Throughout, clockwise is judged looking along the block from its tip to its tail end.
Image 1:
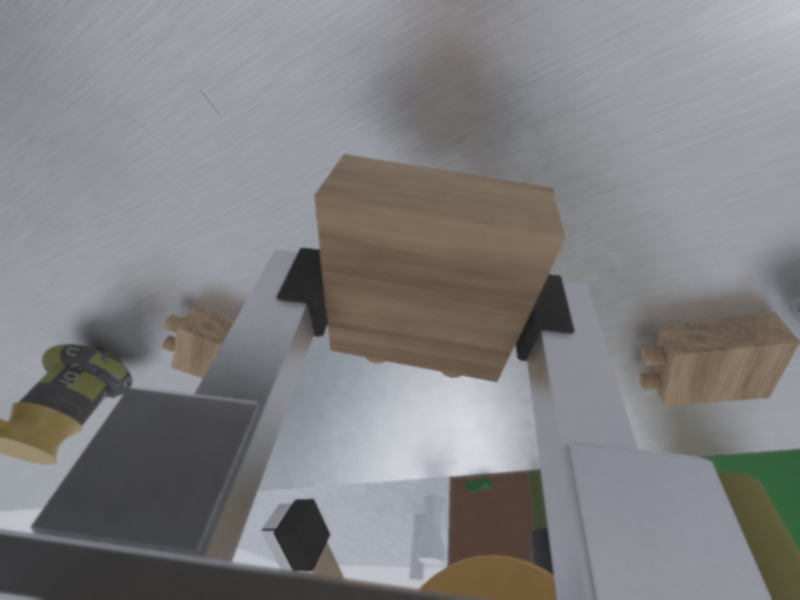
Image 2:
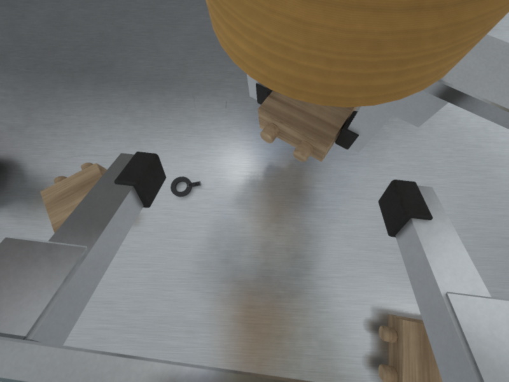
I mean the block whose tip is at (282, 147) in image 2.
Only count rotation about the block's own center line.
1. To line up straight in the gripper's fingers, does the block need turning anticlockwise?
no
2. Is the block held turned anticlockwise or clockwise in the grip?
anticlockwise
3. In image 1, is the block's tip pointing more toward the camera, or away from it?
away
